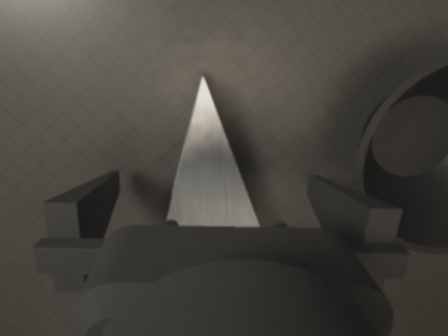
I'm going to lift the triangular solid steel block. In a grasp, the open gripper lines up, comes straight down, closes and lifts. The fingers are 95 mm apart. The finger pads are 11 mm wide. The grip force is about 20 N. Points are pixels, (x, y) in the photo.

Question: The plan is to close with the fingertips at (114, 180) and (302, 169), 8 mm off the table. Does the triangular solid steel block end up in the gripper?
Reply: Yes
